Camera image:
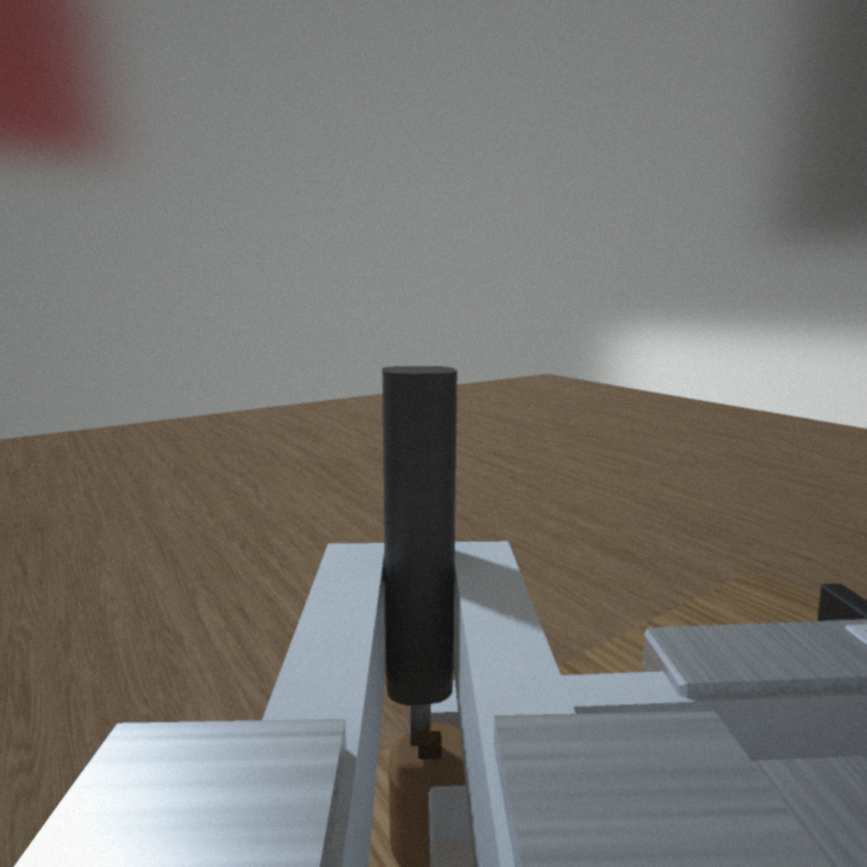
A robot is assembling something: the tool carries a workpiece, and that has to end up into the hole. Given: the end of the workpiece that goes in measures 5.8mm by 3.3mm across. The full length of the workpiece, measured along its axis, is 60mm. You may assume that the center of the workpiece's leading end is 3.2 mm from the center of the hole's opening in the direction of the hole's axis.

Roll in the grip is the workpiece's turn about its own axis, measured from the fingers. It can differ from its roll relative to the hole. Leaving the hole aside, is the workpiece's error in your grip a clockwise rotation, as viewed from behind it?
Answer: No

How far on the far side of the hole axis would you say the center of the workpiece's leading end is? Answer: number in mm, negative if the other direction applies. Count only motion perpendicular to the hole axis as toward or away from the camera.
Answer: -1

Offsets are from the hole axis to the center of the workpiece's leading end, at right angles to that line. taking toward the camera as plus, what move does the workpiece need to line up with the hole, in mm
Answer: -1 mm

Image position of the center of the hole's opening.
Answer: [429, 744]

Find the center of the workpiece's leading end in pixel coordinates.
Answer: [418, 734]

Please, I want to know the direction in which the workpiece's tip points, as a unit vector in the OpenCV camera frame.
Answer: [-0.01, 0.98, 0.20]

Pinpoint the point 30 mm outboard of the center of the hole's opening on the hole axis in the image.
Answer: [429, 577]

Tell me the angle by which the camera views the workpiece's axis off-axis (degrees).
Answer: 52

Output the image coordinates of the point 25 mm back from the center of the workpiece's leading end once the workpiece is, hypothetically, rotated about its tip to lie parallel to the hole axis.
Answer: [417, 592]

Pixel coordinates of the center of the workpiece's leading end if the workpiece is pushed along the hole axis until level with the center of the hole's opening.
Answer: [419, 750]

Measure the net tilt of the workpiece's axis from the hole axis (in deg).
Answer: 1
